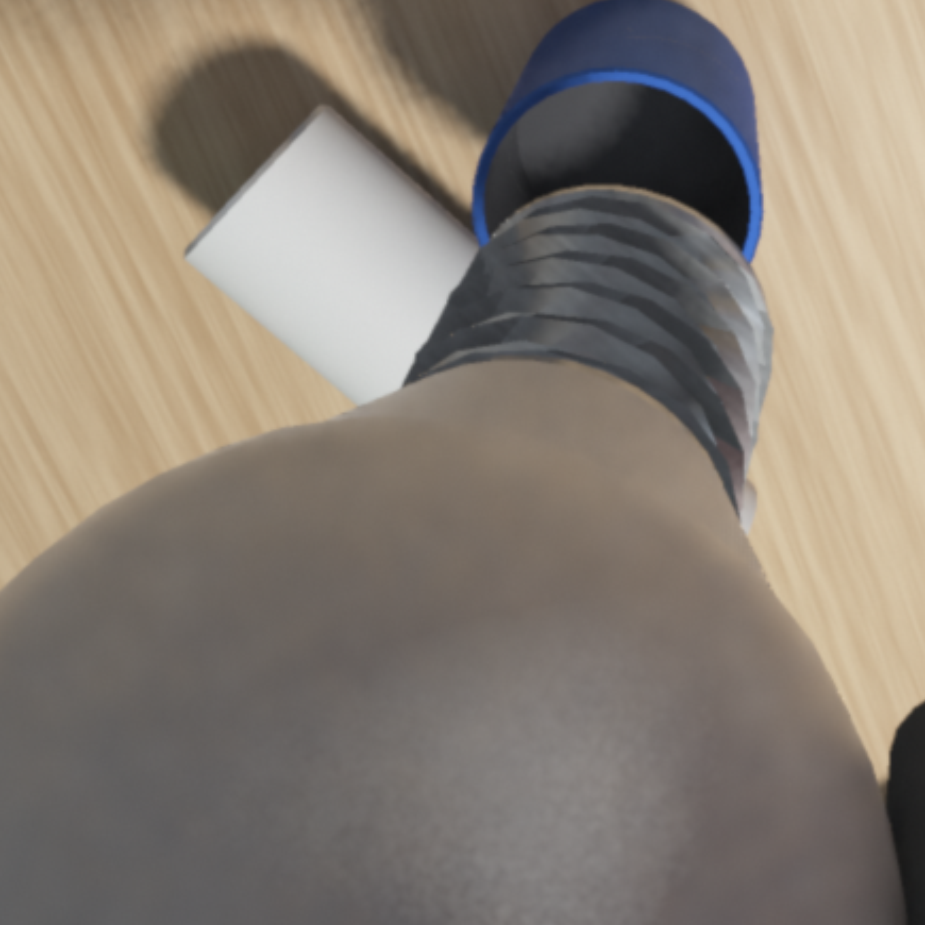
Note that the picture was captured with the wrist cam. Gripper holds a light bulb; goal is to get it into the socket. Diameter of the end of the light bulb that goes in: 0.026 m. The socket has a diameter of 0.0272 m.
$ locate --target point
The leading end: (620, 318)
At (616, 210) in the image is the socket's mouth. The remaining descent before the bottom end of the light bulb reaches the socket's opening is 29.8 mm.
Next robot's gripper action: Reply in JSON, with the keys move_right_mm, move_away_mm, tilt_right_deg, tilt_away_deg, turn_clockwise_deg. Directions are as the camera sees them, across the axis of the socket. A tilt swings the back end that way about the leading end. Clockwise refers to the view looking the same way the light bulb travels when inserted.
{"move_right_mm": -2.0, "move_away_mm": 1.7, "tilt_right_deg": 6, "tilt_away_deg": -9, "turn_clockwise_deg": 0}
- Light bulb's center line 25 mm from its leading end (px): (544, 517)
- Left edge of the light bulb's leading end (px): (481, 284)
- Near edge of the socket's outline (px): (639, 82)
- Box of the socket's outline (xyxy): [483, 80, 750, 333]
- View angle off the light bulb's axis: 34 degrees
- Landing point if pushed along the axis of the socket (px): (639, 197)
